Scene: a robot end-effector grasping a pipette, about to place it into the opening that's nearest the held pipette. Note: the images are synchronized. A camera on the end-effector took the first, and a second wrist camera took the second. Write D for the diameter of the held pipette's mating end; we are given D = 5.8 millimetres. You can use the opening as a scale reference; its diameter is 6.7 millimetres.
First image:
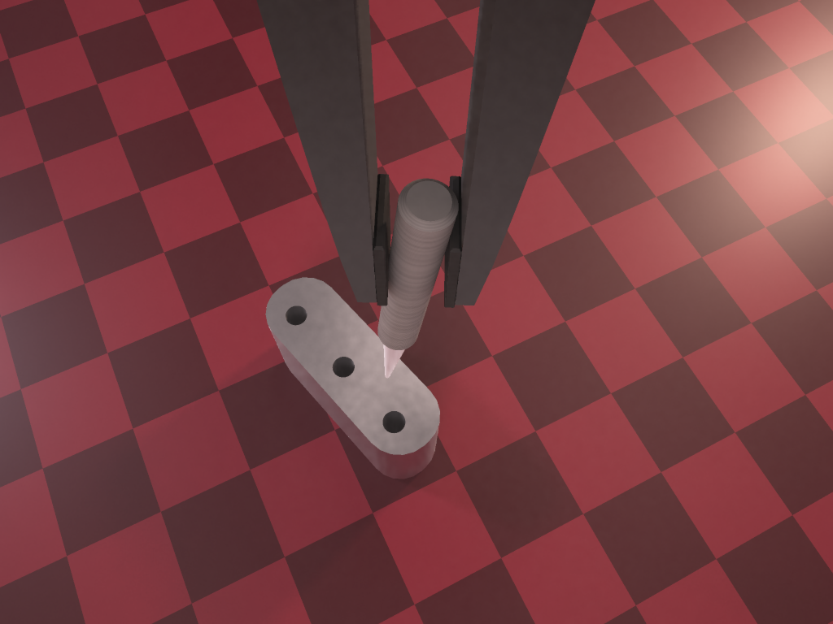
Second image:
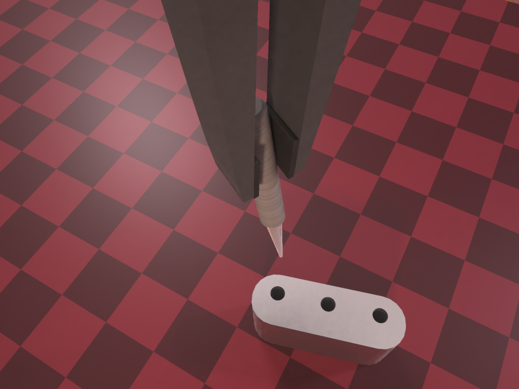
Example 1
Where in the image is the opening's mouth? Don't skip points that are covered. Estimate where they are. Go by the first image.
(394, 422)
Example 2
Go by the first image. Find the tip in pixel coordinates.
(387, 375)
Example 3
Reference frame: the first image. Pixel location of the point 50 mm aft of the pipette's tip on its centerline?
(406, 294)
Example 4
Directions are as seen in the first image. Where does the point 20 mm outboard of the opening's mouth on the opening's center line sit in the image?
(392, 401)
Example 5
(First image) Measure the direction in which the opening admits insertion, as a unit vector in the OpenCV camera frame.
[-0.01, 0.41, 0.91]
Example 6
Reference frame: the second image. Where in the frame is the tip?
(281, 256)
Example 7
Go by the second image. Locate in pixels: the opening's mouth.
(277, 293)
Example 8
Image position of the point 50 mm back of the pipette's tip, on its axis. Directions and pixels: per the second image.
(265, 185)
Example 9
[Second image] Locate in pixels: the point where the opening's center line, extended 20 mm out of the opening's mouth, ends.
(278, 277)
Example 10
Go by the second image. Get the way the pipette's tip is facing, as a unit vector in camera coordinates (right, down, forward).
[0.13, 0.51, 0.85]
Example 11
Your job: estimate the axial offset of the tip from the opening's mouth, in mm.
40.7 mm
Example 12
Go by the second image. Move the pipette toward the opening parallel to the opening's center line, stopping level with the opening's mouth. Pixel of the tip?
(279, 292)
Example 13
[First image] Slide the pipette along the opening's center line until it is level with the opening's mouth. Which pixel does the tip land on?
(390, 421)
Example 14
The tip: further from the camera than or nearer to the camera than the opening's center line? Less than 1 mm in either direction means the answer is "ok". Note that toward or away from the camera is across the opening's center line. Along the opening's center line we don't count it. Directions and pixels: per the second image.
ok
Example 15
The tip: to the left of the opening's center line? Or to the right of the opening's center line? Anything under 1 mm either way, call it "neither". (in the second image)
neither
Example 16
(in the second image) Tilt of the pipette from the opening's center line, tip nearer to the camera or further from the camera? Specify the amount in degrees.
Further, 1.0°
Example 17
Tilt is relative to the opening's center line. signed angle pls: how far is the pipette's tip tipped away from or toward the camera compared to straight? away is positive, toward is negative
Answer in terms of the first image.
+3.4°
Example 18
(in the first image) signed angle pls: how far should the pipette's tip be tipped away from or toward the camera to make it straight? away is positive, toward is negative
-3.4°
